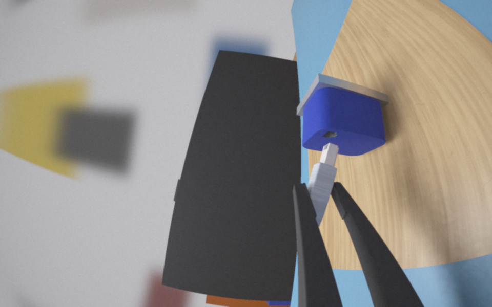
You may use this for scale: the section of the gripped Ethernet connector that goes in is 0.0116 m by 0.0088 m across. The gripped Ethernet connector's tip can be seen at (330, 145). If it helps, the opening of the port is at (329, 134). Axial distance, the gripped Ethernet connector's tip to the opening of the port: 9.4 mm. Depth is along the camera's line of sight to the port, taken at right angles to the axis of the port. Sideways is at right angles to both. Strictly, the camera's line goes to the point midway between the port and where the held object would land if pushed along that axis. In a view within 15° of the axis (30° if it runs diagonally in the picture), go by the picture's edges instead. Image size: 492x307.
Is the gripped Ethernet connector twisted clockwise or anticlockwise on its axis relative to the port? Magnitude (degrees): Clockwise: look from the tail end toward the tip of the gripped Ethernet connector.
Can't tell exactly from this view: somewhere between 12 degrees clockwise and 18 degrees anticlockwise. I'd look again from closer, or from another side.
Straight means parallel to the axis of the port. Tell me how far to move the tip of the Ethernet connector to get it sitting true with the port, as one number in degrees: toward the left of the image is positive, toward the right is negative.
13°
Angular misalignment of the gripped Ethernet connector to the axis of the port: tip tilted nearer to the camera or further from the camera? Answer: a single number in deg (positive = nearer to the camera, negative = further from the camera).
1
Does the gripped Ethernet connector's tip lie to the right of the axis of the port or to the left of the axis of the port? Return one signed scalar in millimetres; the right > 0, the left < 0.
1.0
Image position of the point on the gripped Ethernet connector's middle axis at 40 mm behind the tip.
(315, 201)
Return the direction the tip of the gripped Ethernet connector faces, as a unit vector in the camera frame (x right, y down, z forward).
[0.33, -0.93, 0.15]
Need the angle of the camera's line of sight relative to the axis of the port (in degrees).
68 degrees
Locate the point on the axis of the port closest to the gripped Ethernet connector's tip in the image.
(329, 146)
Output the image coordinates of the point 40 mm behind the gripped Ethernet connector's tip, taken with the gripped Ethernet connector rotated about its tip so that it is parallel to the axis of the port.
(328, 203)
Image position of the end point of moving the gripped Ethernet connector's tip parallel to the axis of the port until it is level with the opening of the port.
(330, 133)
